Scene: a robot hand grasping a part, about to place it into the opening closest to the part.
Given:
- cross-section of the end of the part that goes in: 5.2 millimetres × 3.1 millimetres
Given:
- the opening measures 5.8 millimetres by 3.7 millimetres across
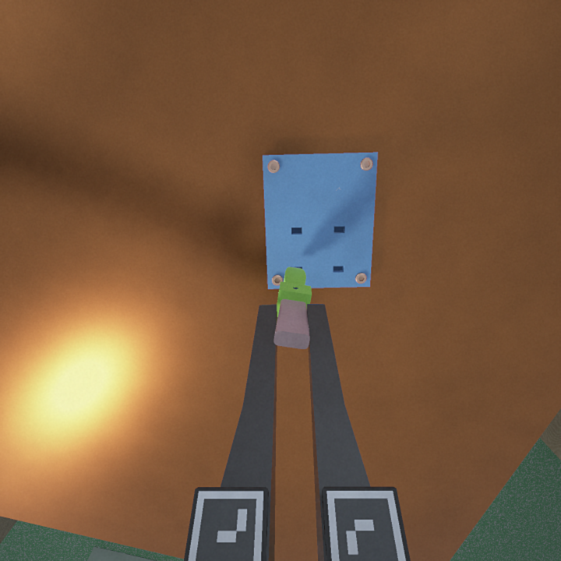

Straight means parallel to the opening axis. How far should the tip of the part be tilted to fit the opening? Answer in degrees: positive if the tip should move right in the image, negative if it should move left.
-3°
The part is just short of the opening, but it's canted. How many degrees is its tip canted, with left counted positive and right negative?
-3°
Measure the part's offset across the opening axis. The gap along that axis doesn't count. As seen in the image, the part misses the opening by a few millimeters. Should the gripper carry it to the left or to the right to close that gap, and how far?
To the right, 1 mm
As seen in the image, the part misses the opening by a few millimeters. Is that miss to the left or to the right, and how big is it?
To the left, 1 mm
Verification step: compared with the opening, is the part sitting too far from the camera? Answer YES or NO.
NO
